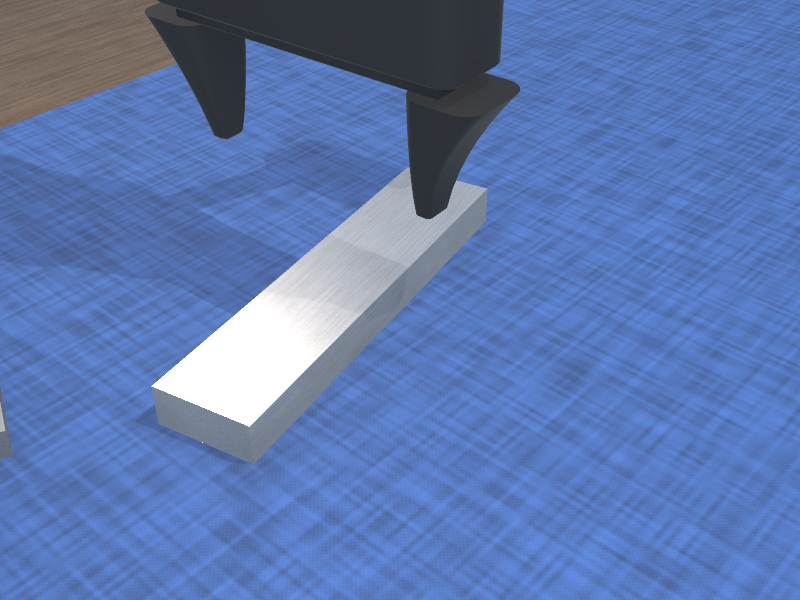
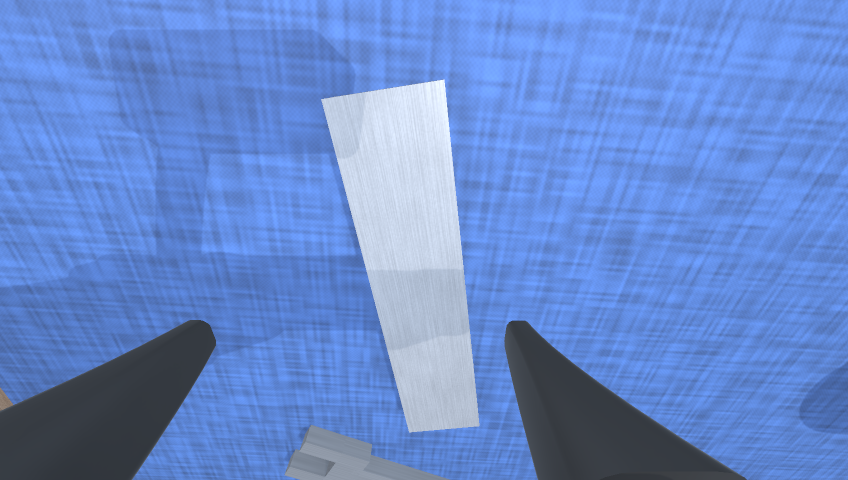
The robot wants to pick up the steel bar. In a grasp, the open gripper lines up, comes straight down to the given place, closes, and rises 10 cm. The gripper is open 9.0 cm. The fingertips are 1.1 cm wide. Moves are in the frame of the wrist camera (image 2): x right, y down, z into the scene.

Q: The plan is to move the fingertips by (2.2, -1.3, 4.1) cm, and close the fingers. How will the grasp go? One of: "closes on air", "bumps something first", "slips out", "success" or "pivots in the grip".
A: success

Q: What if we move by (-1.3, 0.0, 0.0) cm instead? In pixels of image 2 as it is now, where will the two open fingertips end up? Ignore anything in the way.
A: (170, 333) and (462, 333)

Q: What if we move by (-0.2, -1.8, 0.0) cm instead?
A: (207, 274) and (499, 274)

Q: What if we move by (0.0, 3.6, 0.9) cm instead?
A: (230, 433) and (498, 434)

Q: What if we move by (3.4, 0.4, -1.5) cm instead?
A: (306, 364) and (650, 364)

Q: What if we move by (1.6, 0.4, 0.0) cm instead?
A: (265, 347) and (557, 347)

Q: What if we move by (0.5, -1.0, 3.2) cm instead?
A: (276, 285) and (497, 286)

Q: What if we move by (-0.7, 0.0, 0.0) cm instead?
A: (191, 333) and (483, 333)
